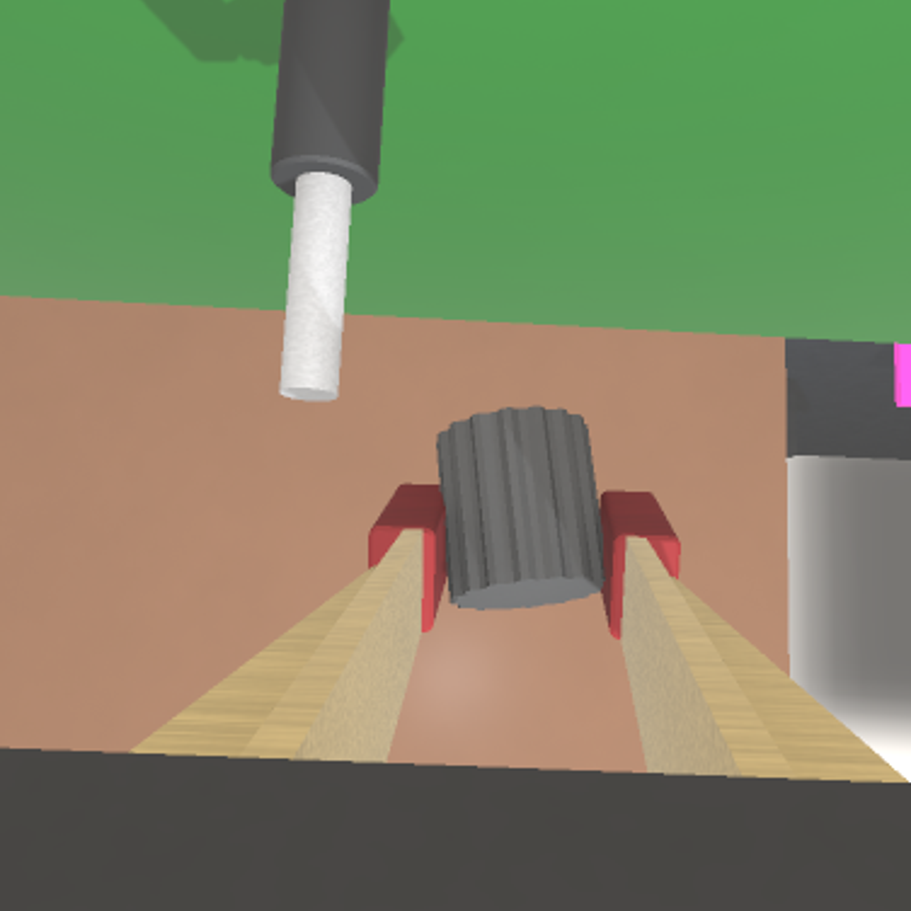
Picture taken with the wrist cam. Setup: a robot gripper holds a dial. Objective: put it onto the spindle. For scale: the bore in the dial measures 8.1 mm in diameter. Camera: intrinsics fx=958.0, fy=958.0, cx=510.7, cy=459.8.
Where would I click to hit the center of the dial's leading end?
(511, 434)
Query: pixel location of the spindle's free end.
(308, 394)
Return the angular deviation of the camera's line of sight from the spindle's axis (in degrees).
77
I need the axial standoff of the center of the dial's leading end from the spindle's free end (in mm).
3.2
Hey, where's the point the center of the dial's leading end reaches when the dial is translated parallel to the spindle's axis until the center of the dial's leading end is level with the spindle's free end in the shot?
(512, 412)
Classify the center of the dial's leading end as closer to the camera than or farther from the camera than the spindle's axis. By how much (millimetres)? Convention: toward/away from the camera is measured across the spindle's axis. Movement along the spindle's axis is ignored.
3.8 mm farther
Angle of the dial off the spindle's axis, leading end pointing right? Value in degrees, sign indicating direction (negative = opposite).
-7
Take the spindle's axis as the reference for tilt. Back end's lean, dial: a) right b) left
a
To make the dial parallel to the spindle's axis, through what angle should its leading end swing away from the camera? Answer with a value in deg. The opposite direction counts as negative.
-9
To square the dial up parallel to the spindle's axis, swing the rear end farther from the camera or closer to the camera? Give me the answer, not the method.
Farther
